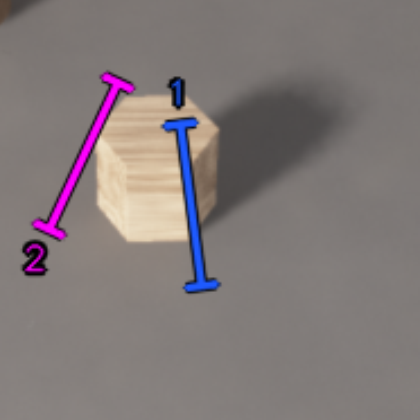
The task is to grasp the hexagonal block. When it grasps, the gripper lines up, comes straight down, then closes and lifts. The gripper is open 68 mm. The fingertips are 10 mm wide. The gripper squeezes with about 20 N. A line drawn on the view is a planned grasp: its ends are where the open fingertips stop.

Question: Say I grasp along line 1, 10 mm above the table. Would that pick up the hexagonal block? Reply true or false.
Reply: true
